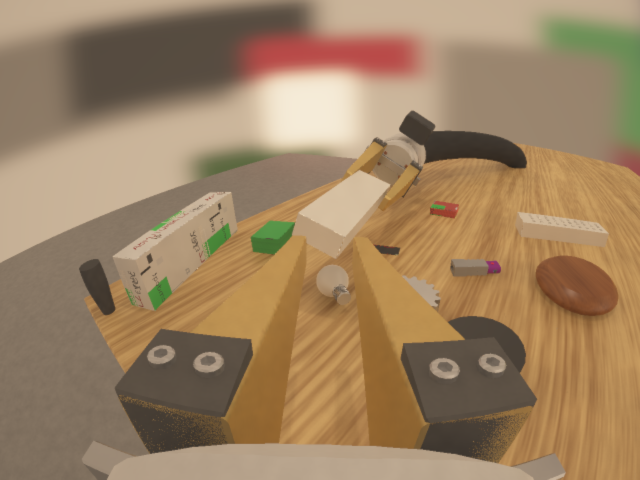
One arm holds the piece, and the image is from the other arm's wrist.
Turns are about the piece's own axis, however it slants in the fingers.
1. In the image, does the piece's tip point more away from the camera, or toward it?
toward
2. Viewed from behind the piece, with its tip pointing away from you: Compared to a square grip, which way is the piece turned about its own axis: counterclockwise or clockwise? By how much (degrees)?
8° clockwise
